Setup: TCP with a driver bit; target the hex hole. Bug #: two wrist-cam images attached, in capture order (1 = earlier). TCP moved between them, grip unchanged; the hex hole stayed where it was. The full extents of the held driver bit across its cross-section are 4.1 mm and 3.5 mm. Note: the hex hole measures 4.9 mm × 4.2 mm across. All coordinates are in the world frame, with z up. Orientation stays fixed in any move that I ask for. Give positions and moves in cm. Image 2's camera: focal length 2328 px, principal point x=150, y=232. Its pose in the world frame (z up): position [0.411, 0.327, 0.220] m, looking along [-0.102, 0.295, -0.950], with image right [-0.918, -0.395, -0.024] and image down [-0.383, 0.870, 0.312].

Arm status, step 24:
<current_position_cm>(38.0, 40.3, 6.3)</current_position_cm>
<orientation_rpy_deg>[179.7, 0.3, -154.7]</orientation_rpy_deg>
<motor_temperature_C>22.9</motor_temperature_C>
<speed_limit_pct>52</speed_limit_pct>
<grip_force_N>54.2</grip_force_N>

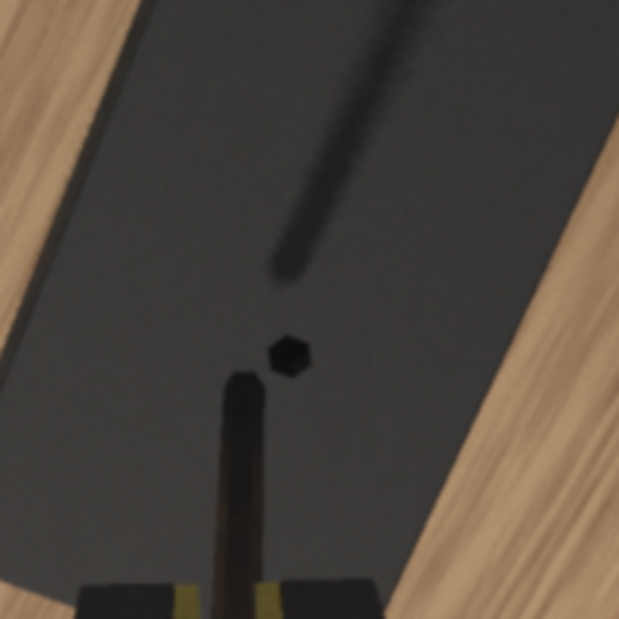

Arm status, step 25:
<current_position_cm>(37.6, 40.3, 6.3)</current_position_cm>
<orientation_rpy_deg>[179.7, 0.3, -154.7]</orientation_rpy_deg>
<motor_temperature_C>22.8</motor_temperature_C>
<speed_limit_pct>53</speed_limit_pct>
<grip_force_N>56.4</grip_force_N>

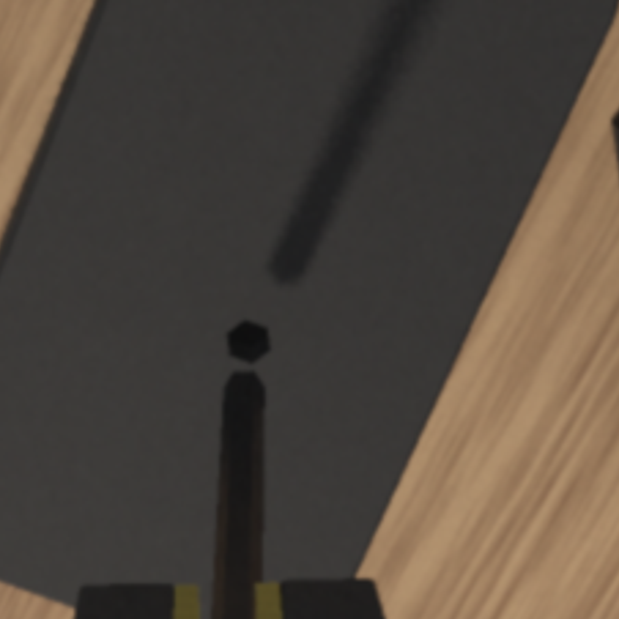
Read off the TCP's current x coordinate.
37.6
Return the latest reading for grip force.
56.4 N
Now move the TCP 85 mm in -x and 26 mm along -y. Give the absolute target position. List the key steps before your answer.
Now at (37.6, 40.3, 6.3)
Move by (-8.5, -2.6, 0.0)
x: 37.6 - 8.5 = 29.1
y: 40.3 - 2.6 = 37.7
z: 6.3 + 0.0 = 6.3
Answer: (29.1, 37.7, 6.3)
